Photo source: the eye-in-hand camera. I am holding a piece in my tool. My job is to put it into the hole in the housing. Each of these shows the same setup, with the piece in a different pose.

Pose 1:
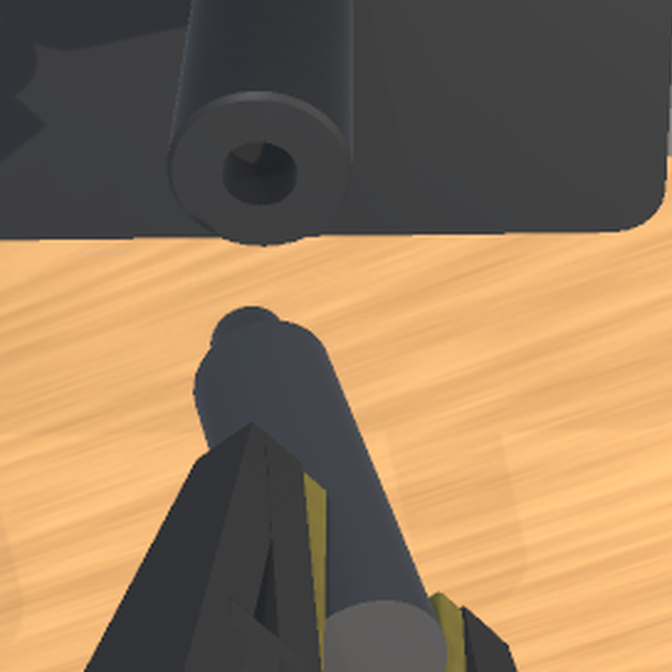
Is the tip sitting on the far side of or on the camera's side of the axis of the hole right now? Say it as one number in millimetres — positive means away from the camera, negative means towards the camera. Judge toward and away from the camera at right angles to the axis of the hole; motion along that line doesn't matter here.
5.7
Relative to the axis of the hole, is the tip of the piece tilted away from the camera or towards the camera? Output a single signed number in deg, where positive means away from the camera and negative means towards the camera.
7
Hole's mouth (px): [259, 174]

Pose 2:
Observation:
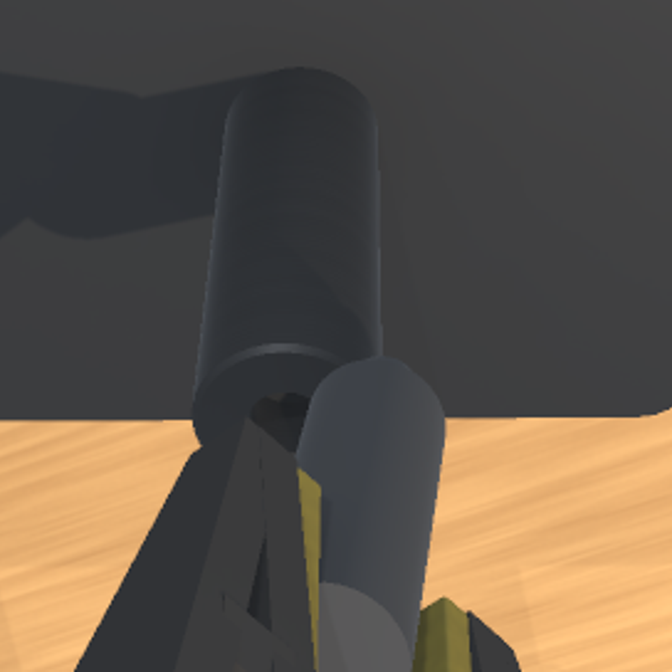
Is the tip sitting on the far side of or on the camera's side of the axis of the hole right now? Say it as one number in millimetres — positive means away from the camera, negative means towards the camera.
-3.8
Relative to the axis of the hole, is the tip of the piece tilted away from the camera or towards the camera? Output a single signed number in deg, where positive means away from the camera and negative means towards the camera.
15
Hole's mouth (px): [286, 422]
